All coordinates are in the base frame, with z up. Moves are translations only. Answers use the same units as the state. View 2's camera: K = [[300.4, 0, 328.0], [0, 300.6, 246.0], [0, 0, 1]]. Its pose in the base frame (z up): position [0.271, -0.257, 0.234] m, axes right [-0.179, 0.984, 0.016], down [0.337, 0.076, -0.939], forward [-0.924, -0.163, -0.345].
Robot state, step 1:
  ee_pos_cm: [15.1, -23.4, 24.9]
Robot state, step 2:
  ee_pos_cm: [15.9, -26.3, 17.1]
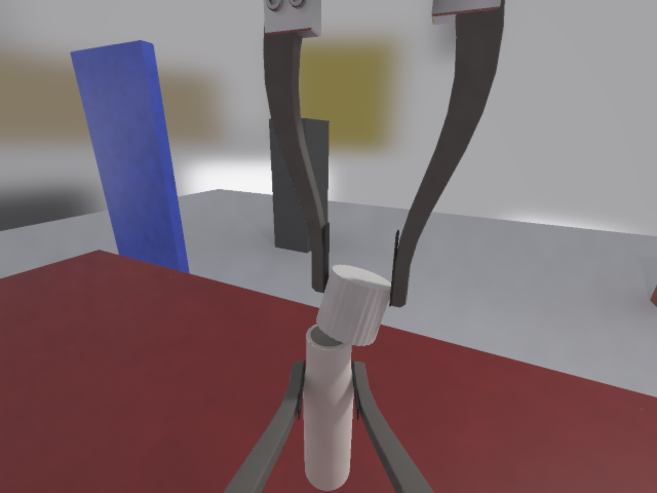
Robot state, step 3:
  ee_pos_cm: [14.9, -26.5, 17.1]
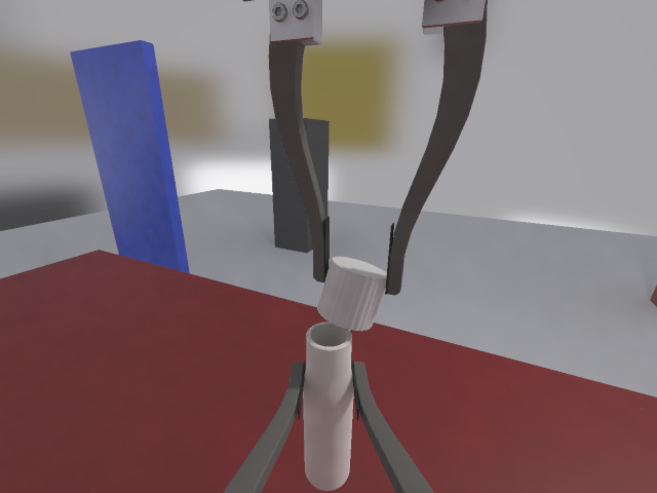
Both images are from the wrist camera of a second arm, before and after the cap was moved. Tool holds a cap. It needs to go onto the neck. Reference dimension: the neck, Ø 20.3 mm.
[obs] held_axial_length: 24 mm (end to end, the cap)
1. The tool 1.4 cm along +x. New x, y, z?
[16.3, -26.5, 17.1]
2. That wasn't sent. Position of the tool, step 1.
[15.1, -23.4, 24.9]
